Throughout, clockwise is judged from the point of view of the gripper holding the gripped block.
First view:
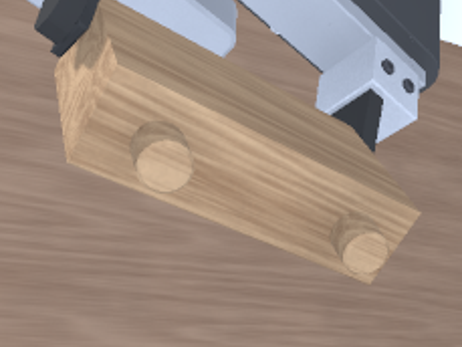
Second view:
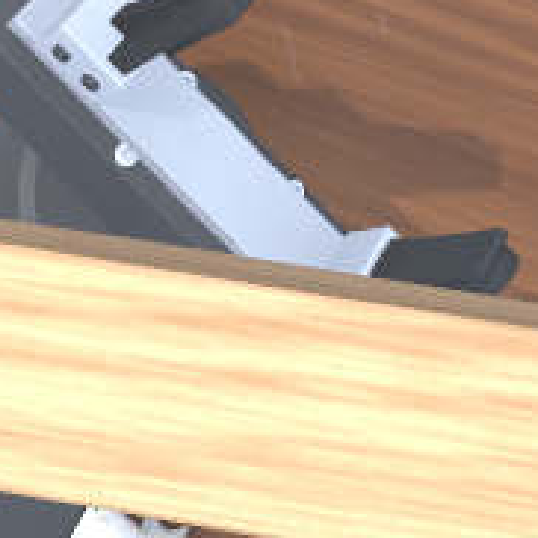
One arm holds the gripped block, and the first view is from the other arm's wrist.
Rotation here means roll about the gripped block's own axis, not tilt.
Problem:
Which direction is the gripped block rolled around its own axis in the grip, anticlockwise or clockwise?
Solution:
clockwise
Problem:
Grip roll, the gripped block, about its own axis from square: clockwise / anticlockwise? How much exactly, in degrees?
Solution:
10 degrees clockwise
